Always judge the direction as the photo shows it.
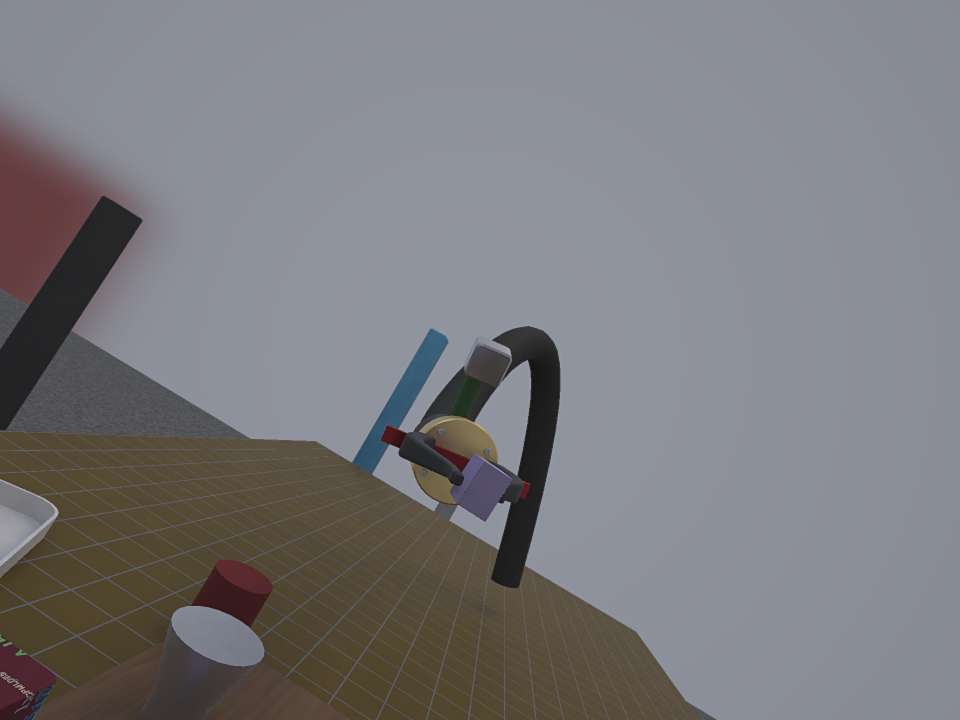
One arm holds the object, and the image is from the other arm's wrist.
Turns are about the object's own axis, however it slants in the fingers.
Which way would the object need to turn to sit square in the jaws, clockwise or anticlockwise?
anticlockwise
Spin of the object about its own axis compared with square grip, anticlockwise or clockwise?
clockwise
